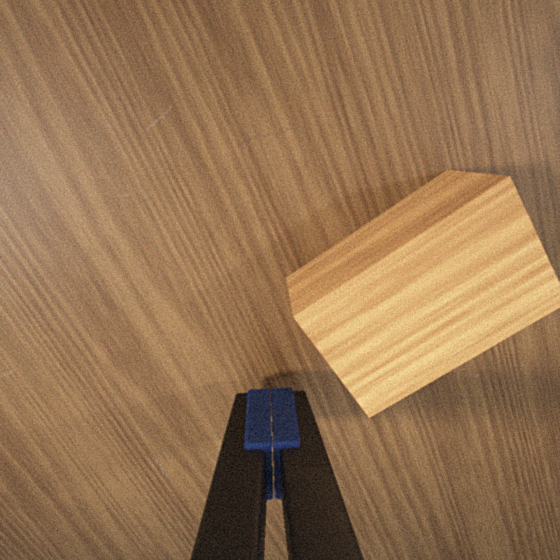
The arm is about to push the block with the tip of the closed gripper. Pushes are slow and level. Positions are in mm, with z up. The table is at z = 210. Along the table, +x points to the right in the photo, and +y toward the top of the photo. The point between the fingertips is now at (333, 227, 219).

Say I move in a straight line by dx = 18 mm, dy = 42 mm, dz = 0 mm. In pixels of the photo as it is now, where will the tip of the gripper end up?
(333, 289)

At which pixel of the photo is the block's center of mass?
(409, 288)

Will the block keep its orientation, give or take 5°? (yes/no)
no
